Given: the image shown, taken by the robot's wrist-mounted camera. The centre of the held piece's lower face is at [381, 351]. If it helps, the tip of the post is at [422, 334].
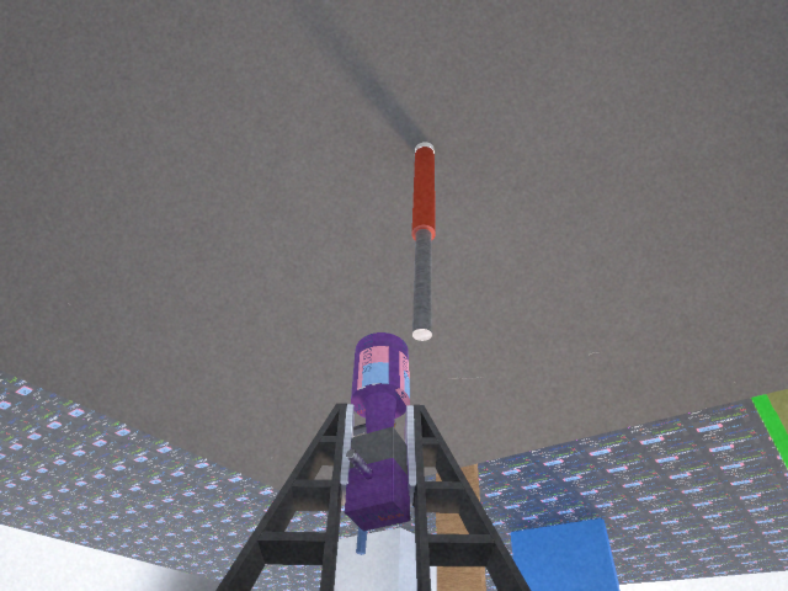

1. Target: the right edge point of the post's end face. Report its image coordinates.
[431, 335]

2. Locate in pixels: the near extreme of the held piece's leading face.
[381, 331]

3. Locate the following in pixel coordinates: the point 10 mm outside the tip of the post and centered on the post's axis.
[421, 359]

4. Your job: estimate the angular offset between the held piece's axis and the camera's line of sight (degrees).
45°

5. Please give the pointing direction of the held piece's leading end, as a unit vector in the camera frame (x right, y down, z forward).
[0.00, -0.62, 0.78]

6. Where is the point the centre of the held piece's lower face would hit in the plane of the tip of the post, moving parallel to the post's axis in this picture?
[384, 313]

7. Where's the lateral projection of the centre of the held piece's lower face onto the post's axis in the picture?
[421, 371]

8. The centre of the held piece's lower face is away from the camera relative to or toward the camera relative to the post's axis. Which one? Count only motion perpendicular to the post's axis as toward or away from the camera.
toward

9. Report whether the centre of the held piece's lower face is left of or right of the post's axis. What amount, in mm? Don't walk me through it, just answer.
left, 12.6 mm

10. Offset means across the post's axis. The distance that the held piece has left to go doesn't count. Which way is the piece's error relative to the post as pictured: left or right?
Left

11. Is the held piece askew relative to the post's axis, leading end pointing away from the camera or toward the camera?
away

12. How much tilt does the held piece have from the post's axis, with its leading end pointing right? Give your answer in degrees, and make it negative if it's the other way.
-3

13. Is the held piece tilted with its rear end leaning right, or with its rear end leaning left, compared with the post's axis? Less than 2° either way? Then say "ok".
right
